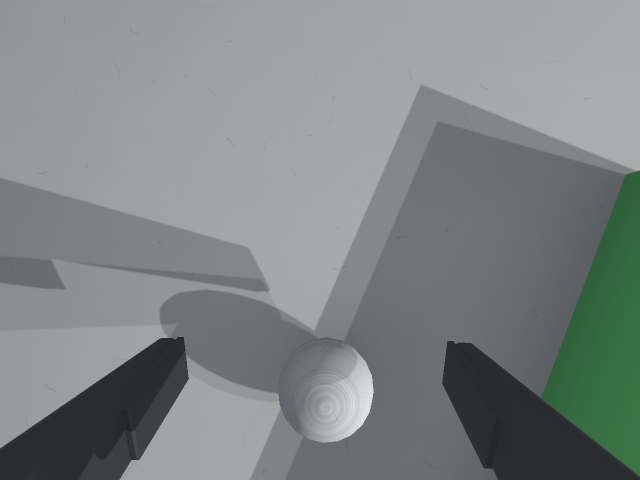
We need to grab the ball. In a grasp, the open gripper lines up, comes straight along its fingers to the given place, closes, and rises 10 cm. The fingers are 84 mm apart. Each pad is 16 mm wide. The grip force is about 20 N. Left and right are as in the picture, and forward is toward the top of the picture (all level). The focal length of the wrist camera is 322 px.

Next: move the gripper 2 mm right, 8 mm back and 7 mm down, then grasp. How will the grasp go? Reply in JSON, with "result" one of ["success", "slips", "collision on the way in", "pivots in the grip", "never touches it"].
{"result": "slips"}

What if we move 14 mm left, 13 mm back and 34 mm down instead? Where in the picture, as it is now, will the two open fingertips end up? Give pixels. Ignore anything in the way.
(187, 366) and (382, 369)

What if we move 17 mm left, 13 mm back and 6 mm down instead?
(144, 391) and (389, 396)

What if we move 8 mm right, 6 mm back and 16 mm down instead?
(226, 362) and (451, 366)

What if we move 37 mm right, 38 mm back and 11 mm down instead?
(301, 459) and (543, 465)
